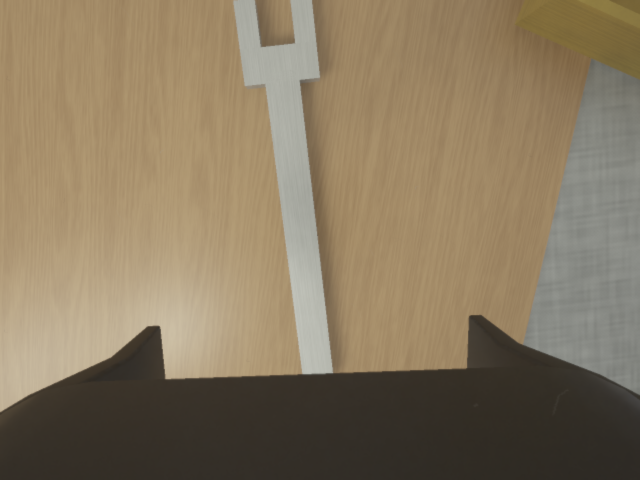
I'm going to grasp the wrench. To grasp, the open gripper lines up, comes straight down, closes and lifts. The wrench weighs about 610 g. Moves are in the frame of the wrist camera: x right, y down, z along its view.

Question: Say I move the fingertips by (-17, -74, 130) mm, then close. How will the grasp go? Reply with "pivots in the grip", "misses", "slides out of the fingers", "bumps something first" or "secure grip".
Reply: secure grip

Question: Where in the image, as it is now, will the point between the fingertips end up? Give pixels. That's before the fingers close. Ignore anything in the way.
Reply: (292, 187)

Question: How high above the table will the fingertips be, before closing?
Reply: 7 mm

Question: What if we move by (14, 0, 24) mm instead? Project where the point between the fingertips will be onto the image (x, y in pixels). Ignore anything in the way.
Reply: (350, 335)

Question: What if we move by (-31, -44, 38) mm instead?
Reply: (248, 230)
